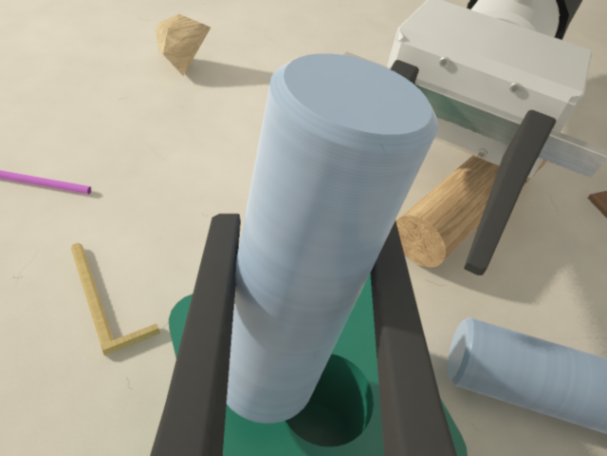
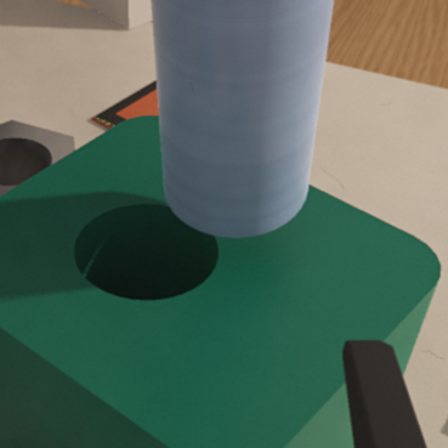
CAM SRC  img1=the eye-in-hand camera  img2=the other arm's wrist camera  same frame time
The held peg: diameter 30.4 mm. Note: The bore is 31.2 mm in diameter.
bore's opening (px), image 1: [326, 396]
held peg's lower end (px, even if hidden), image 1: [264, 377]
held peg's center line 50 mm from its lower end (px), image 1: [298, 274]
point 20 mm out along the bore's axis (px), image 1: [335, 370]
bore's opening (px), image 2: [146, 249]
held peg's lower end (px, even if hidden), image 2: [235, 190]
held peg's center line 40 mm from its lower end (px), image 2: [240, 22]
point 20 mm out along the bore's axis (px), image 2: [146, 172]
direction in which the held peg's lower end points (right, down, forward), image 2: [0.05, 0.54, 0.84]
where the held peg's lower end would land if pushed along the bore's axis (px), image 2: [231, 225]
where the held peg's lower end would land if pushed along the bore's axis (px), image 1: [263, 390]
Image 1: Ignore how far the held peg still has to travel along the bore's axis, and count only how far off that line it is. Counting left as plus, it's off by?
20 mm
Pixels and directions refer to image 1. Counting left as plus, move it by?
-20 mm
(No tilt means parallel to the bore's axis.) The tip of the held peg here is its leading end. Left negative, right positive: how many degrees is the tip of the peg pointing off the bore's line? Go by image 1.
-6.2°
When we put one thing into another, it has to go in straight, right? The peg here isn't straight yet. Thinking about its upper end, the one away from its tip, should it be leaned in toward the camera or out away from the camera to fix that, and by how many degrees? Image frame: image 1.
In toward the camera, 6.4 degrees.
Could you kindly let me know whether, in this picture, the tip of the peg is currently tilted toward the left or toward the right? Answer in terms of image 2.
The tip is tilted toward the right.
